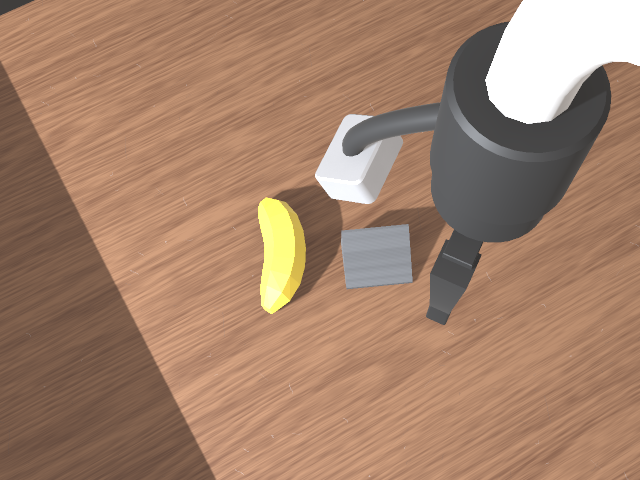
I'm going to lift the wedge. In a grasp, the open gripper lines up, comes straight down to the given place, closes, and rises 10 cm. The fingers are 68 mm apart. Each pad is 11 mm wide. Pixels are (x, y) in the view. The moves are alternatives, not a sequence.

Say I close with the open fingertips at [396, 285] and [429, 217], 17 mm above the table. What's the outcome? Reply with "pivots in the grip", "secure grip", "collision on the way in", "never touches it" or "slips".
slips

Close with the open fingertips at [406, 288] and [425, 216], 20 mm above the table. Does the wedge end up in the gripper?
No.
